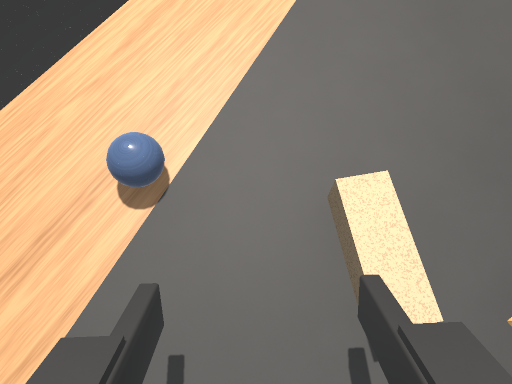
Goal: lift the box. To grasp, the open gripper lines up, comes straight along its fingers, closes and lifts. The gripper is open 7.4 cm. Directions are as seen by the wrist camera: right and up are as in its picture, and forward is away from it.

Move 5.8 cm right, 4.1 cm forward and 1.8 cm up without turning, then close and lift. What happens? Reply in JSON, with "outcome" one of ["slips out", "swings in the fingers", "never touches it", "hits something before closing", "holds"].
{"outcome": "holds"}

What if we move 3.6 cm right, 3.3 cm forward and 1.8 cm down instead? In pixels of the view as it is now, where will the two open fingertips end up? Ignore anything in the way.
(256, 319) and (413, 313)

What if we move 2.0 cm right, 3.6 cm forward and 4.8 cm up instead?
(224, 180) and (377, 174)

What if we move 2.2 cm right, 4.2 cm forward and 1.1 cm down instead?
(229, 298) and (378, 292)

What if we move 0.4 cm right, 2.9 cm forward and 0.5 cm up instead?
(186, 273) and (347, 266)

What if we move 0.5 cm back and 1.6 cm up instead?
(158, 265) and (362, 257)

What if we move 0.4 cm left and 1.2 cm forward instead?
(160, 295) and (341, 288)

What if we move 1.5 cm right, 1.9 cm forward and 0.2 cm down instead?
(207, 293) and (379, 287)
